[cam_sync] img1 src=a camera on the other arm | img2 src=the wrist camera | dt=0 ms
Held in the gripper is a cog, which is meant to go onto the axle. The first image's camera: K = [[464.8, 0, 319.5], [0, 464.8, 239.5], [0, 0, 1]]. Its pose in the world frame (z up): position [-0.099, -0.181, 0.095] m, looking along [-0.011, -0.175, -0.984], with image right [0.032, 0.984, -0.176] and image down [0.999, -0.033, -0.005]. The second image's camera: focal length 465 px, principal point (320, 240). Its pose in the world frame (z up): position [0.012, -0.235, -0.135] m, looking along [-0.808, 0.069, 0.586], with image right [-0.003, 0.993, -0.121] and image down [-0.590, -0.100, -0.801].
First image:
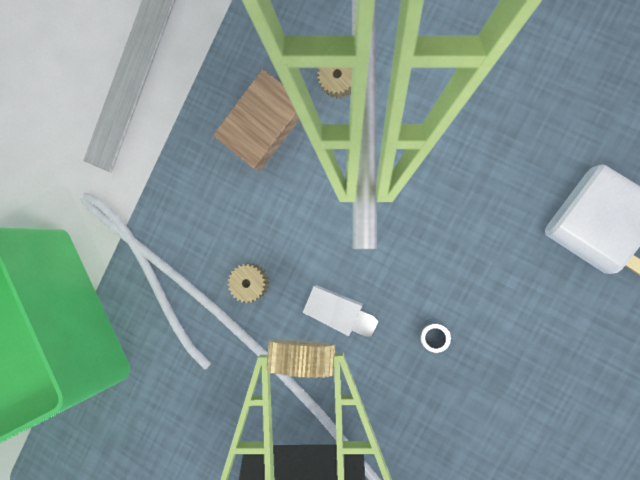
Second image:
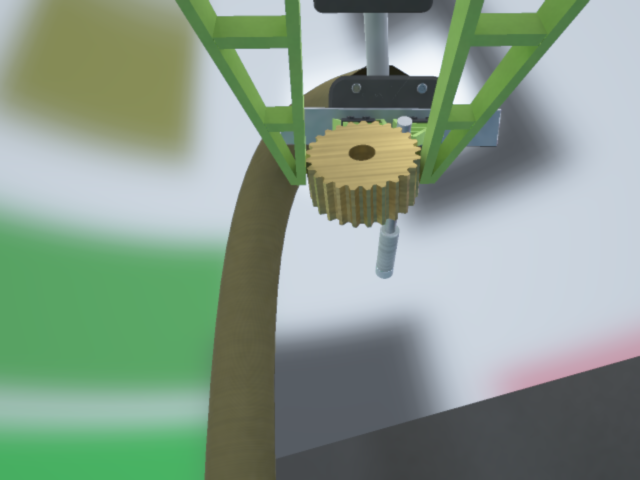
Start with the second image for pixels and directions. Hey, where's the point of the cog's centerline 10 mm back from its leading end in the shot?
(362, 152)
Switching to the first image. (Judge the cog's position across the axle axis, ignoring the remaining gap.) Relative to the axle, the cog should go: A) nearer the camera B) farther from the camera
A
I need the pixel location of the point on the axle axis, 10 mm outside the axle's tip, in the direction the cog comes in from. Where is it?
(364, 294)
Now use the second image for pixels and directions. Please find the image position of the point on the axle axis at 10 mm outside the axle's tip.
(407, 97)
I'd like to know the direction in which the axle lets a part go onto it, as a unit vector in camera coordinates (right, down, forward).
[0.03, 0.61, 0.79]
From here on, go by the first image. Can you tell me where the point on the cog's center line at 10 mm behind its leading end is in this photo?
(299, 371)
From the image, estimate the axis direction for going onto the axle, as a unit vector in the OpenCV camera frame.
[0.00, -1.00, 0.03]
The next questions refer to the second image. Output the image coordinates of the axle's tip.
(404, 121)
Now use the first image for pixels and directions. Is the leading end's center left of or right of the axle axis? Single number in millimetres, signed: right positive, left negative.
-17
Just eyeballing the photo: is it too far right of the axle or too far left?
It's too far left.
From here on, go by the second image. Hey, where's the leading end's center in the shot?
(363, 190)
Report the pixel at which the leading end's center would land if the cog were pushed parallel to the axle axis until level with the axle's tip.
(358, 272)
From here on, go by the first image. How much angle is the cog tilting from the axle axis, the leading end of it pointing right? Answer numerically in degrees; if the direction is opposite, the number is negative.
4
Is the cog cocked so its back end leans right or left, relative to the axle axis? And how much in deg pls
4° left
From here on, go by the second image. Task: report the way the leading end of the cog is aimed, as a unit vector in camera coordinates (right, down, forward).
[0.10, 0.69, 0.72]
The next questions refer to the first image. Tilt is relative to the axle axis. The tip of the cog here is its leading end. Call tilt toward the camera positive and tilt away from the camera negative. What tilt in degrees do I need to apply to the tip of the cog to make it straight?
+6°
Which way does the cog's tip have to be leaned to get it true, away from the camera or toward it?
Toward
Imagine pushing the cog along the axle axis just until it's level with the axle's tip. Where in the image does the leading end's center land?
(302, 251)
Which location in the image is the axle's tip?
(364, 248)
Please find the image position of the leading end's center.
(302, 343)
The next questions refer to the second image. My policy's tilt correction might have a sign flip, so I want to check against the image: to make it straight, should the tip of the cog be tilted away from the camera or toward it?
The tip should be tilted away from the camera.
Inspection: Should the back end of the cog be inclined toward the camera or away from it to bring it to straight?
The back end should be inclined 6° toward the camera.
